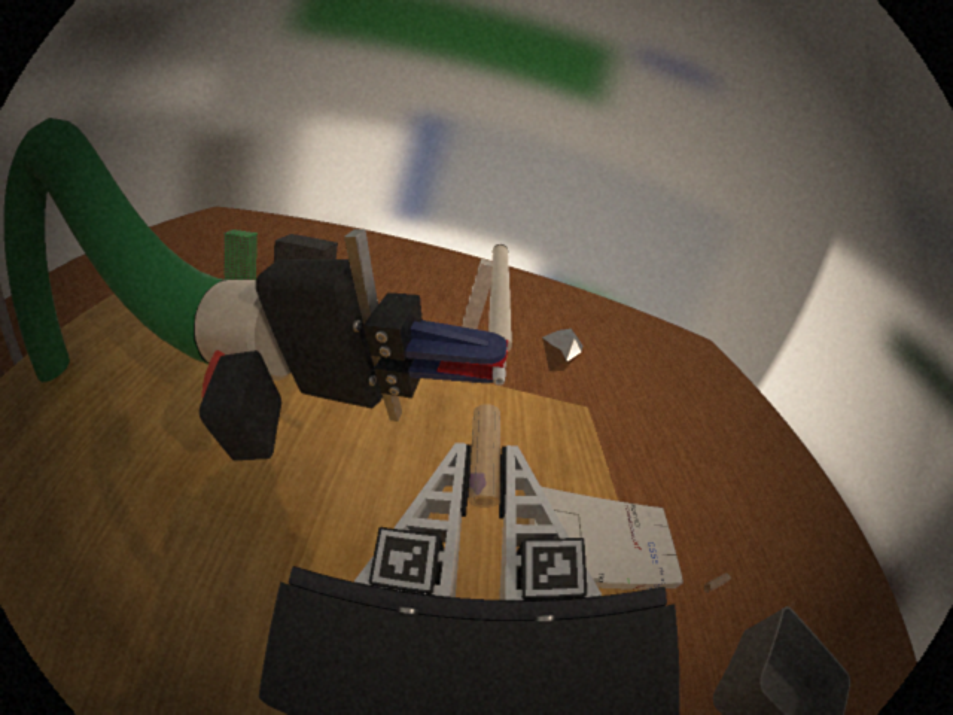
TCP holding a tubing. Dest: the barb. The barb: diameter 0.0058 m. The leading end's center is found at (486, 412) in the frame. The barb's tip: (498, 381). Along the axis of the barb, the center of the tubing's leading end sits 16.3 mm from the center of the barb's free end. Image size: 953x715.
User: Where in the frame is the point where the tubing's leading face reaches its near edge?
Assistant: (486, 403)
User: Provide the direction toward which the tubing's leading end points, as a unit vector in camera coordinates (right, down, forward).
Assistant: [0.04, -0.67, 0.74]
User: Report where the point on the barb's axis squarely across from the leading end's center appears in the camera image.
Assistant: (498, 412)
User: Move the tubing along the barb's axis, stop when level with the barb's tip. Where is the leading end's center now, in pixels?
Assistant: (488, 381)
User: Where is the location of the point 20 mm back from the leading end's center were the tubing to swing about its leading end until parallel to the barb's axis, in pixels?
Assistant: (484, 456)
